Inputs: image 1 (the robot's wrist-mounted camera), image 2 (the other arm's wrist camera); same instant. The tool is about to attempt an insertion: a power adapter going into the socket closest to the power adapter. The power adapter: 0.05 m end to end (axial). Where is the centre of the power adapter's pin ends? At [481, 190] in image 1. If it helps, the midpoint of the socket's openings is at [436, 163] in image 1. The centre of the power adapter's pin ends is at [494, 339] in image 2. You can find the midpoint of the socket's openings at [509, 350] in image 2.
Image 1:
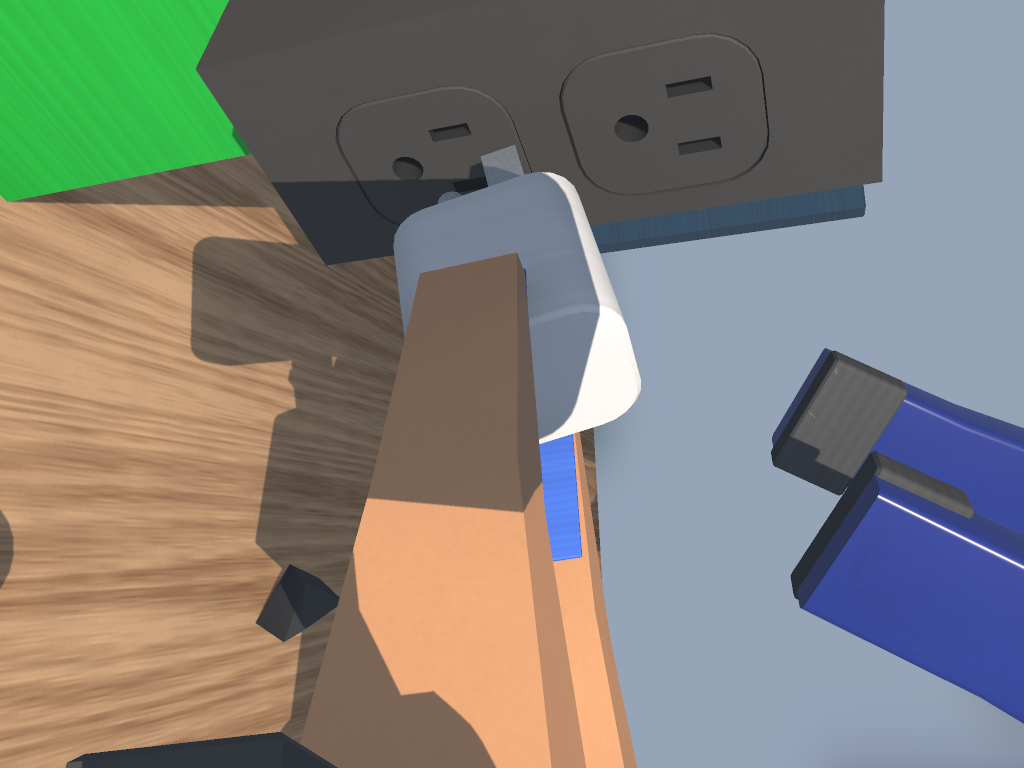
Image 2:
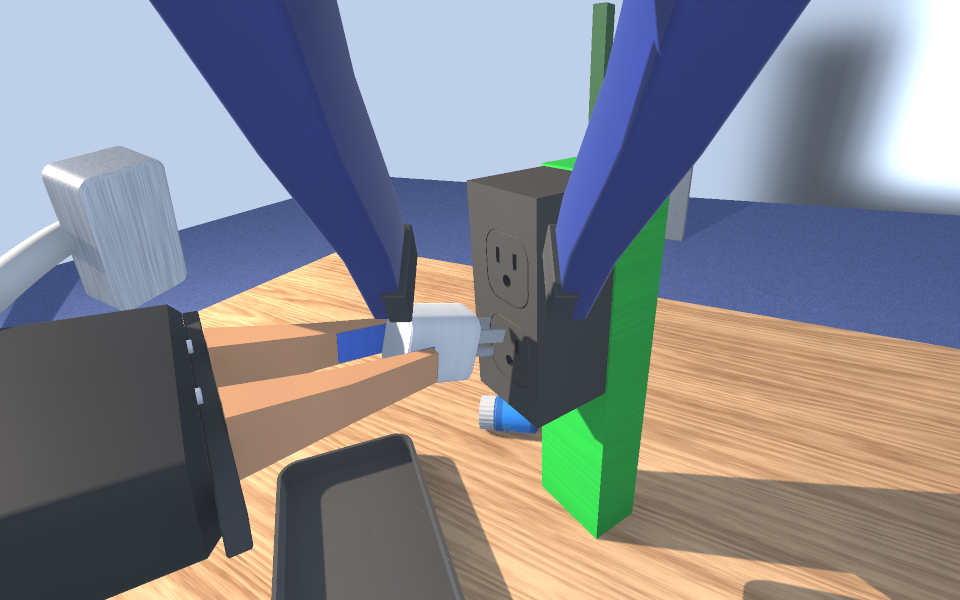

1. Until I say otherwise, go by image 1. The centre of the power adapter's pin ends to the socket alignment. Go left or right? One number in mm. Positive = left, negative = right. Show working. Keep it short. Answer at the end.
Tip at [481, 190], socket at [436, 163]
Gap along the axis ≈ 8.8 mm
Pushed straight in, it lands at [487, 157]
Its miss has a component of 48.7 px right
Scale that way ≈ 5.37 px/mm
Offset = 48.7 / 5.37 = 9.1 mm
=> 9.1
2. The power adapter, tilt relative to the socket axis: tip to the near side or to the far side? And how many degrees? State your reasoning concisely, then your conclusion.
Tip at [481, 190]
10 mm back along its center line: [489, 224]
If it were straight, that would be at [474, 230]
The difference has a component of 7.3 px to the near side
At about 4.1 px/mm, that's 7.3 / 4.1 = 1.8 mm
Its tail end leans asin(1.8 / 10) = 10° that way, so its tip points to the far side
=> 10° to the far side
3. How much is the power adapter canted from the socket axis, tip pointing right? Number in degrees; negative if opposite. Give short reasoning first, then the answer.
Tip at [481, 190]
10 mm back along its center line: [489, 224]
If it were straight, that would be at [474, 230]
The difference has a component of 13.3 px right
At about 5.77 px/mm, that's 13.3 / 5.77 = 2.3 mm
Its tail end leans asin(2.3 / 10) = 13° that way, so its tip points left
=> -13
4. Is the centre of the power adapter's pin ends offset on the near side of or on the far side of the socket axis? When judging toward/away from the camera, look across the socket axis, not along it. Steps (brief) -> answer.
Image 1: tip at [481, 190], socket at [436, 163]
Image 2: tip at [494, 339], socket at [509, 350]
Let g be the gap along the axis, d the offset away from image 1's camera, and s the offset to the right in image 1
s ≈ 9.1 mm
In image 1 it looks 2.6 mm out along the axis: 0.67 g + 0.74 d - 0.03 s = 2.6
In image 2 it looks 4.5 mm out along the axis: 0.87 g - 0.2 d - 0.45 s = 4.5
Solving: g = 8.9 mm, d = -4.2 mm
=> near side
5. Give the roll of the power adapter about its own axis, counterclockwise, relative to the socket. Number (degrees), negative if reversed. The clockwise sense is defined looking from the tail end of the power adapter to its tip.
-2
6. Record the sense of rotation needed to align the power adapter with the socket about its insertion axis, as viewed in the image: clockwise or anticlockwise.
anticlockwise
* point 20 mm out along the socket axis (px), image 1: [419, 240]
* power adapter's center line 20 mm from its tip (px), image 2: [457, 341]
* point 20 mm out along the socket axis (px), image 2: [475, 364]
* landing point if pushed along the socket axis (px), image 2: [509, 333]
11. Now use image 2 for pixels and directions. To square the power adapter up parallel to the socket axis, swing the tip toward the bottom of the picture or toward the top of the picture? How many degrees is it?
15° up
